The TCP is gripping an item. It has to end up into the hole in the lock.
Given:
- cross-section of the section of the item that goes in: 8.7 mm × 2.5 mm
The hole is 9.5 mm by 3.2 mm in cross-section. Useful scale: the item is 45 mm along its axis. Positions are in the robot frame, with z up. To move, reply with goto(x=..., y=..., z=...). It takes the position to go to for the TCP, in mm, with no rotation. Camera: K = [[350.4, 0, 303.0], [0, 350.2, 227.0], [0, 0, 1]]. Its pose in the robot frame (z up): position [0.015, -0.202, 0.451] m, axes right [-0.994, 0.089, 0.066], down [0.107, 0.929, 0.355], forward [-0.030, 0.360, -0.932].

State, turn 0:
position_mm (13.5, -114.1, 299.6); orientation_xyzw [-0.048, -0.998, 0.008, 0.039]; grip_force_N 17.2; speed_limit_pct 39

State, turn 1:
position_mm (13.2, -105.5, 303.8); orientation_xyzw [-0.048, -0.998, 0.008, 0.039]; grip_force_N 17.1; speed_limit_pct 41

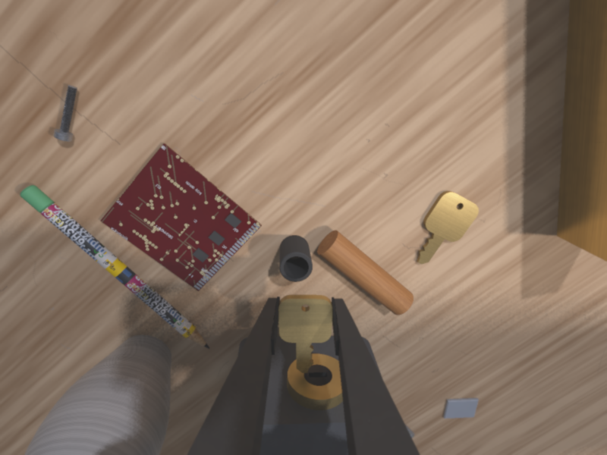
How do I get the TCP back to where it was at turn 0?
goto(x=13.5, y=-114.1, z=299.6)

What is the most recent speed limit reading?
41%
